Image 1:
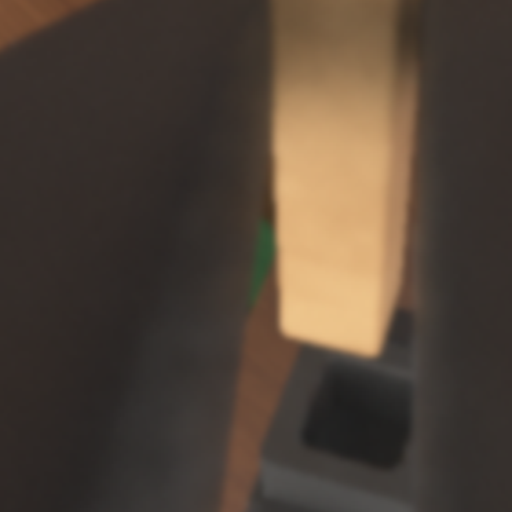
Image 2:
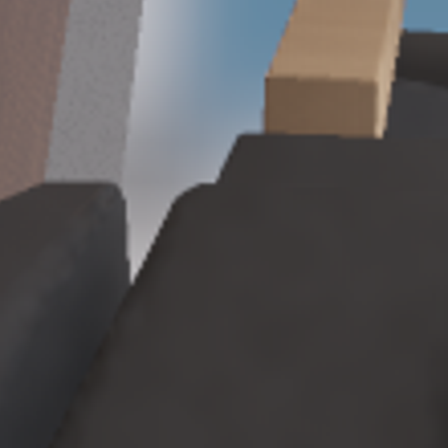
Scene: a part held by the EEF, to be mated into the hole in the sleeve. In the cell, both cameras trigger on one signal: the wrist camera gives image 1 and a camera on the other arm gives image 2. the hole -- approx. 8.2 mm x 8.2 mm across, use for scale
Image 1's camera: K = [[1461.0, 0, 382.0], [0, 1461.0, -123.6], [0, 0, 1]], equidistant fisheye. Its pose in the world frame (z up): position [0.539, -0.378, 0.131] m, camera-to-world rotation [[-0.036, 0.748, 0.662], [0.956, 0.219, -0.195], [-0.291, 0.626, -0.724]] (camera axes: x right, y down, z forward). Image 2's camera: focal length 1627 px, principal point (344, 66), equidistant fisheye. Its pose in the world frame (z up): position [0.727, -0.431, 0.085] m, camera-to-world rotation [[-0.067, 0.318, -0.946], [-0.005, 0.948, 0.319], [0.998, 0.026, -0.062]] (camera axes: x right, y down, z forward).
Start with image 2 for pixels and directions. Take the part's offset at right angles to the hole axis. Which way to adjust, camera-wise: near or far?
Far.
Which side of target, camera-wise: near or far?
Near.
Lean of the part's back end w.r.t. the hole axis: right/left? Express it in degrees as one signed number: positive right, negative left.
-1.2
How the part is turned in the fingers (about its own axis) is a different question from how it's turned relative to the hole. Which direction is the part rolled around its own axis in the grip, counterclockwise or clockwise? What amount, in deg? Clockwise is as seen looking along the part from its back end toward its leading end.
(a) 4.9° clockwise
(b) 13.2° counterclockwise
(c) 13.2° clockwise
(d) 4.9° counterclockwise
c
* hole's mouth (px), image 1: (363, 411)
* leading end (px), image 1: (342, 305)
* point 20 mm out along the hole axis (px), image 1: (367, 284)
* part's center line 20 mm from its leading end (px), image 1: (345, 143)
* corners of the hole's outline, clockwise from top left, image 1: (329, 353), (428, 381), (398, 471), (296, 440)
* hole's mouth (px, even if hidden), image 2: (348, 243)
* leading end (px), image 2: (319, 131)
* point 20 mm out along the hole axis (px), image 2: (379, 121)
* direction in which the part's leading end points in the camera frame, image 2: [-0.08, 0.32, -0.95]
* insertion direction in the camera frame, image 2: [-0.11, 0.32, -0.94]
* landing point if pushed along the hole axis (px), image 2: (297, 197)
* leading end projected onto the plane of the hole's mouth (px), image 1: (341, 370)
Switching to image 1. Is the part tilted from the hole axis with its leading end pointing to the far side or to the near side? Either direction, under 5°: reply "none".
none
